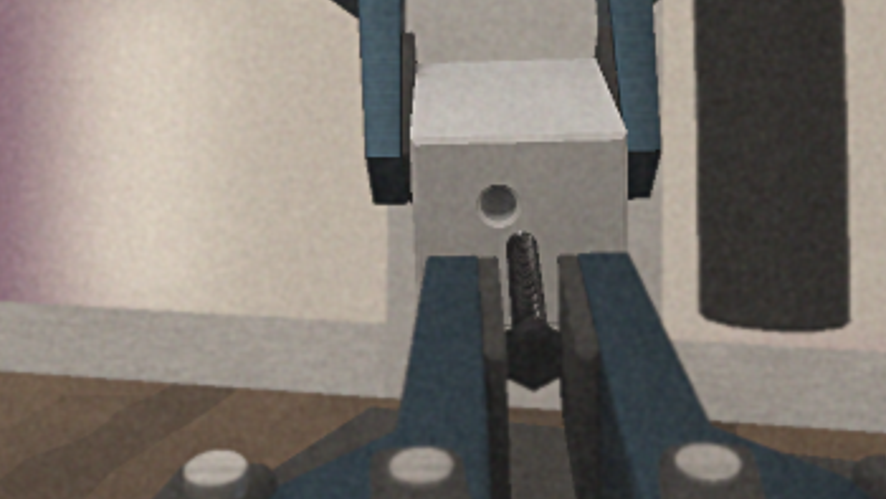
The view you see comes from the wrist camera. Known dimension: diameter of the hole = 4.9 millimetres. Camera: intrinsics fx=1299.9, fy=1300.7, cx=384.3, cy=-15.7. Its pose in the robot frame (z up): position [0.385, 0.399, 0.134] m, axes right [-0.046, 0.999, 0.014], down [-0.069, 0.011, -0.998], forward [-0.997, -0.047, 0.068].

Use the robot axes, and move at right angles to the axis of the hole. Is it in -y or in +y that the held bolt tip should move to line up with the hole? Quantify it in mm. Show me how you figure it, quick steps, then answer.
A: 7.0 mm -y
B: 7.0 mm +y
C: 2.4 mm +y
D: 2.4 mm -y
Move right ≈ -2.4 mm, along [0.04, 0.99, 0.13]
Move away from the camera ≈ -0.5 mm, along [-0.26, 0.13, -0.96]
y: -2.4 × 0.99 + -0.5 × 0.13 = -2.4 mm
Final answer: D
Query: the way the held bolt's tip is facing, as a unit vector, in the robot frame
[-0.96, 0.02, 0.27]
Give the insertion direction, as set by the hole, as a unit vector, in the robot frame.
[-0.96, 0.00, 0.27]
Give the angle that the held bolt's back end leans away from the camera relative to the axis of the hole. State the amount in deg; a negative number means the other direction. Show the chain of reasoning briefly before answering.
If it were straight, the held bolt would be seen about 23° from end-on
It's seen about 23° from end-on
Its back end leans 23 - 23 = 0°
Final answer: 0
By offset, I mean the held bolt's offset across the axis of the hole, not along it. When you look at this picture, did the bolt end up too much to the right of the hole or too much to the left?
right
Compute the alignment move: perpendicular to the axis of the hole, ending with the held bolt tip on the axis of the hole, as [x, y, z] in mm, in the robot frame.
[0.0, -2.4, 0.1]
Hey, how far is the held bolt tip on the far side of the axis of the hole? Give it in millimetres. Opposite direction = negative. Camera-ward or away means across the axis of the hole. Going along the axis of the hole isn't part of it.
0.5
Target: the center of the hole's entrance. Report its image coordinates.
(498, 206)
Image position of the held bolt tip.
(521, 245)
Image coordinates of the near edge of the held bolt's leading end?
(519, 230)
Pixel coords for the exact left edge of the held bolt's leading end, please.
(506, 246)
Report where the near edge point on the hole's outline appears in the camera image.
(496, 189)
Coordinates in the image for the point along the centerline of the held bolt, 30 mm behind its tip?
(533, 361)
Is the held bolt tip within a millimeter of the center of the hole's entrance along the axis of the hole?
No
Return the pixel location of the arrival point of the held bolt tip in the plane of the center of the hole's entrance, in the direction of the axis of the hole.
(516, 207)
